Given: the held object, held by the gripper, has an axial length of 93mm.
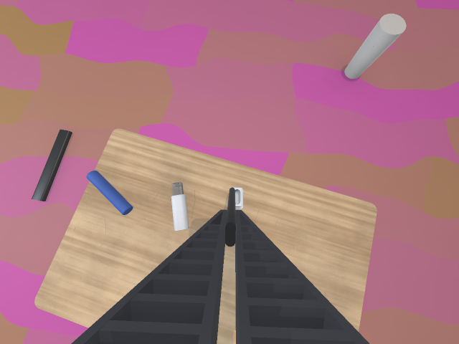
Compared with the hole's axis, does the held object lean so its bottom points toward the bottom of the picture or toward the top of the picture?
up
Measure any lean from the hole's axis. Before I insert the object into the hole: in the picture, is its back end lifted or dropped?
Dropped
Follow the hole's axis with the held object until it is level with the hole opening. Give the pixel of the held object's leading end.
(232, 195)
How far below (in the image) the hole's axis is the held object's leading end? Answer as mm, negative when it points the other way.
-2
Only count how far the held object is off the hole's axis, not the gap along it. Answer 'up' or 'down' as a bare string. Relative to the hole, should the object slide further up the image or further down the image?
down
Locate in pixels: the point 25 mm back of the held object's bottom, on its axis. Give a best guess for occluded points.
(231, 201)
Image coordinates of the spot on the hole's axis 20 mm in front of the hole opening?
(237, 195)
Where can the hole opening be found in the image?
(237, 196)
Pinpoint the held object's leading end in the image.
(232, 194)
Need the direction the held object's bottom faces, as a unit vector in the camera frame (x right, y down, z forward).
[0.02, -0.15, 0.99]
